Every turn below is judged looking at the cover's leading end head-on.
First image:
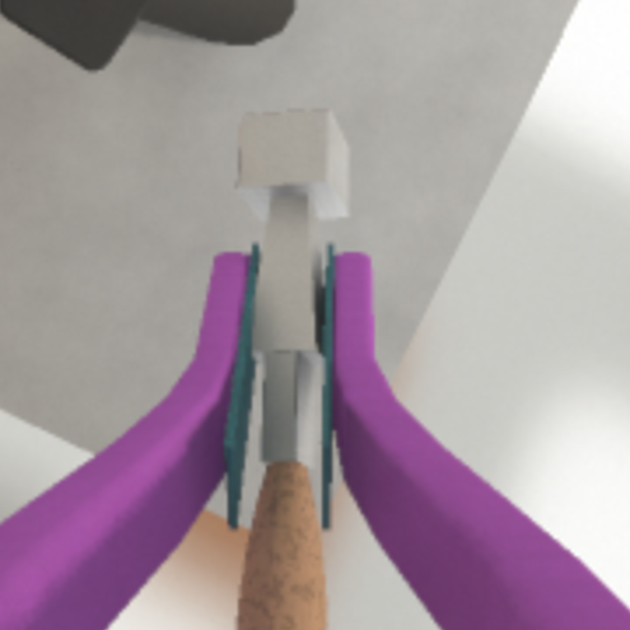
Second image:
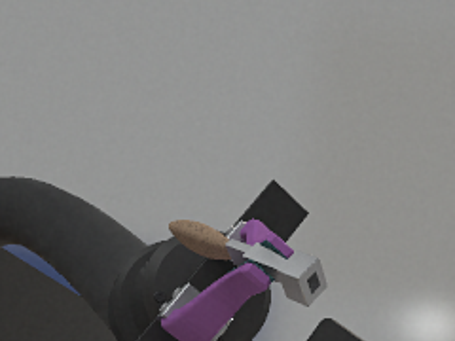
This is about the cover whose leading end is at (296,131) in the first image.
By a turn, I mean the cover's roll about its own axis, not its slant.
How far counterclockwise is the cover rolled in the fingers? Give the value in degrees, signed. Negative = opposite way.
-10
